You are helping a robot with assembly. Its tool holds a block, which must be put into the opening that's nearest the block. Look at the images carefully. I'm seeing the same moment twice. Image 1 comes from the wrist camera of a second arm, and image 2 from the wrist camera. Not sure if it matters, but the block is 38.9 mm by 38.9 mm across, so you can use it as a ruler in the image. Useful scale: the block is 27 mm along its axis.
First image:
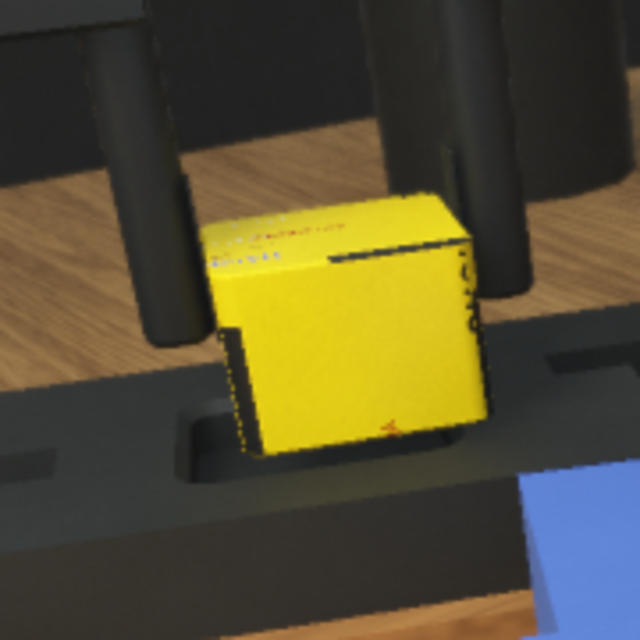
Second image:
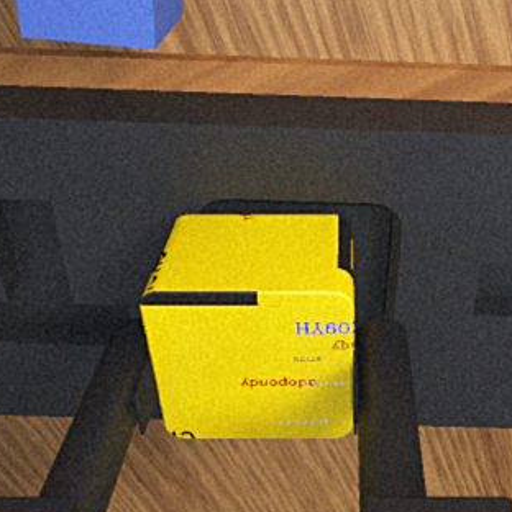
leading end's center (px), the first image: x=359, y=405
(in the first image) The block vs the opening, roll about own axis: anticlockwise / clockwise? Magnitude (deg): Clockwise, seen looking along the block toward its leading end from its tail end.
anticlockwise, 2°
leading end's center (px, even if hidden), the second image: x=266, y=286
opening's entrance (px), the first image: x=315, y=423
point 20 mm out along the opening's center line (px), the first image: x=292, y=300
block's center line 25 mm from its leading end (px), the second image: x=254, y=363
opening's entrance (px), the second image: x=300, y=284
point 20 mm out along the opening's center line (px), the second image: x=294, y=342
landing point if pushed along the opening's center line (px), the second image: x=267, y=280
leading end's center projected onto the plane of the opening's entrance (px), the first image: x=361, y=418
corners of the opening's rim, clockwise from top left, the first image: x=187, y=406, x=427, y=371, x=455, y=443, x=187, y=483
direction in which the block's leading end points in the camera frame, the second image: [0.00, -0.53, 0.85]
